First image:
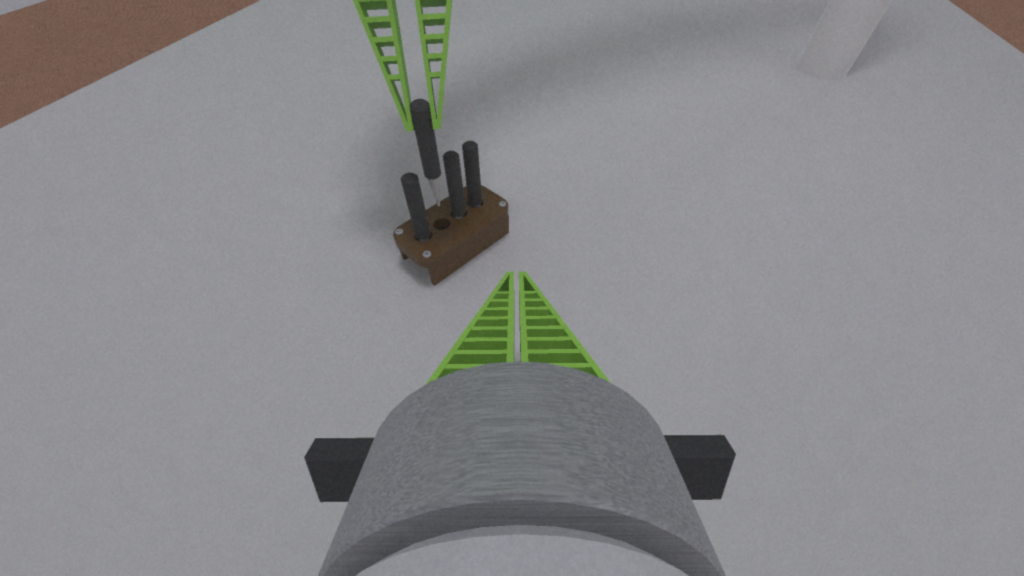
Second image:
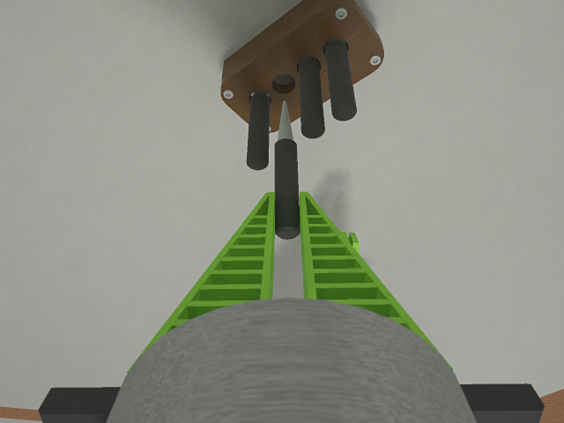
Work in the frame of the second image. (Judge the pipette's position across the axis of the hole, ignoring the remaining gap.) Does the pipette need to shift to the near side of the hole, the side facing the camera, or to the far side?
far
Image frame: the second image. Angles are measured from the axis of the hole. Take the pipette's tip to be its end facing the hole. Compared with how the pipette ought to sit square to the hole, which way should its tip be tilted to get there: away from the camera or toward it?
Away from the camera
